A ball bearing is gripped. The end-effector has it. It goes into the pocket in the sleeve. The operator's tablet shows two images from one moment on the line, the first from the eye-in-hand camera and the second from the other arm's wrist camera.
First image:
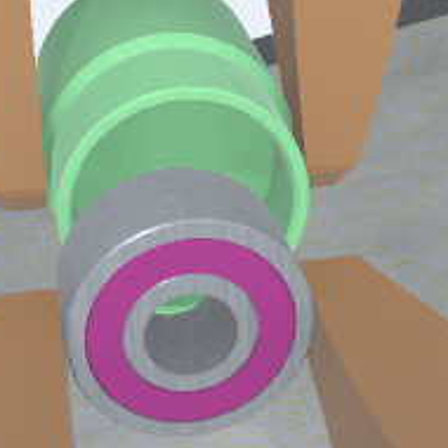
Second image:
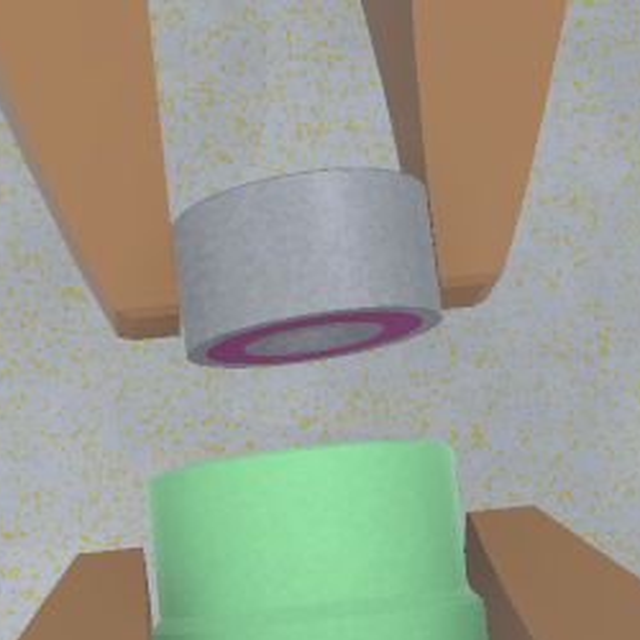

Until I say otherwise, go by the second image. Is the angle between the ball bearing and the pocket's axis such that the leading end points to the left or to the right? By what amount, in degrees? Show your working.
Leading end at (313, 339)
10 mm back along its center line: (300, 244)
If it were straight, that would be at (303, 244)
The difference has a component of 2.6 px to the left
At about 9.66 px/mm, that's 2.6 / 9.66 = 0.3 mm
Its rear end leans asin(0.3 / 10) = 2° that way, so its leading end points to the right
So: Right, 2 degrees
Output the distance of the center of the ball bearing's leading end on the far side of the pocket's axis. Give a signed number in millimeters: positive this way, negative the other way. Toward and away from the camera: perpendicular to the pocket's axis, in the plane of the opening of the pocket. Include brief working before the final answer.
The second image: leading end at (313, 339), pocket at (297, 464)
The first image: leading end at (171, 276), pocket at (184, 211)
Let g be the gap along the axis, d the offset away from the second image's camera, and s the offset to the right in the second image
s ≈ 3.0 mm
In the second image it looks 12.7 mm out along the axis: 0.99 g - 0.1 d = 12.7
In the first image it looks 6.6 mm out along the axis: 0.45 g + 0.84 d - 0.31 s = 6.6
Solving: g = 13.0 mm, d = 2.0 mm
So: 2.0
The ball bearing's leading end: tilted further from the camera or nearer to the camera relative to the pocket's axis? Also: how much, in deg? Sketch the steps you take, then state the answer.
Leading end at (313, 339)
10 mm back along its center line: (300, 244)
If it were straight, that would be at (303, 244)
The difference has a component of 0.3 px nearer to the camera
At about 2.59 px/mm, that's 0.3 / 2.59 = 0.1 mm
Its rear end leans asin(0.1 / 10) = 1° that way, so its leading end points further from the camera
So: Further, 1 degree
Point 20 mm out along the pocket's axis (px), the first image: (208, 290)
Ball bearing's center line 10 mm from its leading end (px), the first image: (186, 319)
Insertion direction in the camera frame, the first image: [-0.08, -0.55, 0.83]
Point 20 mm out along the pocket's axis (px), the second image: (276, 271)
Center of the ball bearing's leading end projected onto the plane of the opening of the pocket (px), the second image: (326, 463)
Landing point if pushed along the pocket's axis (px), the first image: (158, 226)
